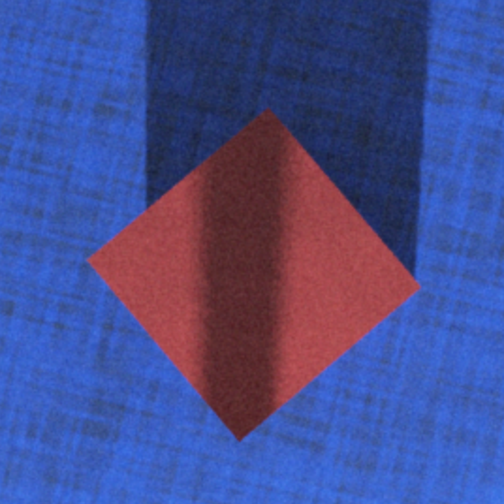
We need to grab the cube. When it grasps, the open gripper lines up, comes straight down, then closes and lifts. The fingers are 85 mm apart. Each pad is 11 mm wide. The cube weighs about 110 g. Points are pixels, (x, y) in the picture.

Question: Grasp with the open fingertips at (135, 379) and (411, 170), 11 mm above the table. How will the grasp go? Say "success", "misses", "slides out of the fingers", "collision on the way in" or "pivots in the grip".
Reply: success
